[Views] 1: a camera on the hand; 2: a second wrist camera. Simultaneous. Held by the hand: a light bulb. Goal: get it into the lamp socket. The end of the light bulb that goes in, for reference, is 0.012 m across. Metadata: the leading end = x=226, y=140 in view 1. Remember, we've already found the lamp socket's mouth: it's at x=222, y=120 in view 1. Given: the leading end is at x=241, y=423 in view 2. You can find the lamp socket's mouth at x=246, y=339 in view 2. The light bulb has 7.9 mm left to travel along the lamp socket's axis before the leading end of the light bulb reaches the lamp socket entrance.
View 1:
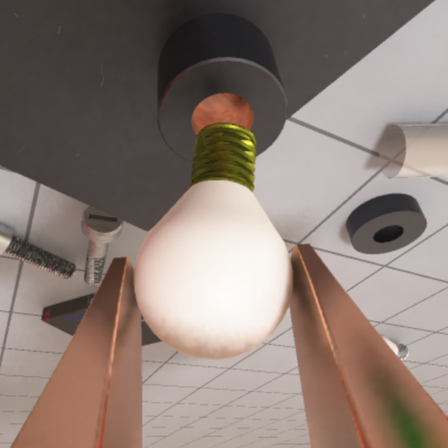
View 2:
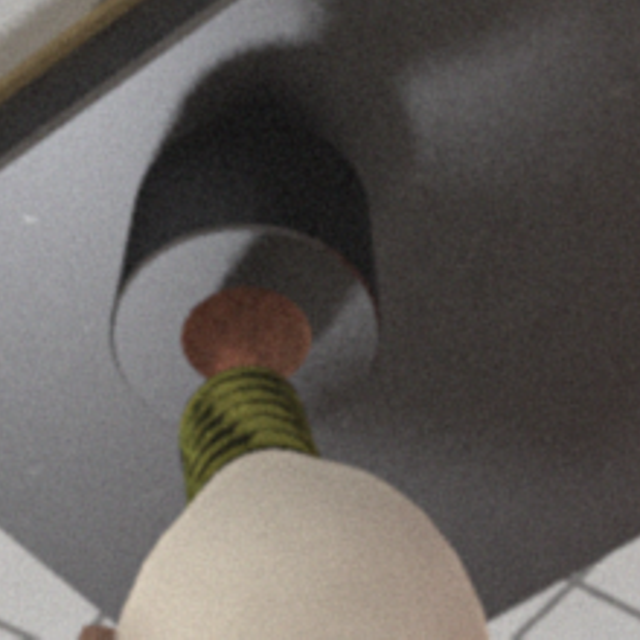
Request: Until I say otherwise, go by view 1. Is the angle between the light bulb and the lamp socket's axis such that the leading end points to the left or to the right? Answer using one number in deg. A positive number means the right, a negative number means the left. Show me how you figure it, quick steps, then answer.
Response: Leading end at x=226, y=140
30 mm back along its center line: x=211, y=293
If it were straight, that would be at x=244, y=275
The difference has a component of 36.9 px to the left
At about 6.35 px/mm, that's 36.9 / 6.35 = 5.8 mm
Its back end leans asin(5.8 / 30) = 11° that way, so its leading end points to the right
Answer: 11

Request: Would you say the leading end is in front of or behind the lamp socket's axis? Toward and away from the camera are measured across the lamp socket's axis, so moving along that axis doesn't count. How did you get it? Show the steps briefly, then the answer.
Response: View 1: leading end at x=226, y=140, lamp socket at x=222, y=120
View 2: leading end at x=241, y=423, lamp socket at x=246, y=339
Let g be the gap along the axis, d the offset away from view 1's camera, and s the offset to the right in view 1
s ≈ 0.2 mm
In view 1 it looks 3.6 mm out along the axis: 0.62 g + 0.79 d = 3.6
In view 2 it looks 6.8 mm out along the axis: 0.72 g - 0.7 d + 0.03 s = 6.8
Solving: g = 7.9 mm, d = -1.6 mm
Answer: In front

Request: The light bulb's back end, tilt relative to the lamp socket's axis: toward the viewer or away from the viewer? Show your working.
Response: If it were straight, the light bulb would be seen about 41° from end-on
It's seen about 55° from end-on
Its back end leans 55 - 41 = 14° away from the viewer, so its leading end points toward the viewer
Answer: Away
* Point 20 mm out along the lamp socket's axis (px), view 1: x=232, y=193
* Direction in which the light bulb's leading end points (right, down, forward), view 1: [0.09, -0.94, 0.34]
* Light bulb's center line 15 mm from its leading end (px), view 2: x=270, y=549
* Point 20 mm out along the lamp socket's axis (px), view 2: x=236, y=539
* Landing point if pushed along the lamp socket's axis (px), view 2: x=244, y=352
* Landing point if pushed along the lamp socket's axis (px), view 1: x=222, y=114

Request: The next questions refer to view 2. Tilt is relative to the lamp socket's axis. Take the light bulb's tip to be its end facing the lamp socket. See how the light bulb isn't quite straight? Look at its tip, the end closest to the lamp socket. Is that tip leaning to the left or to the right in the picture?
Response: Left
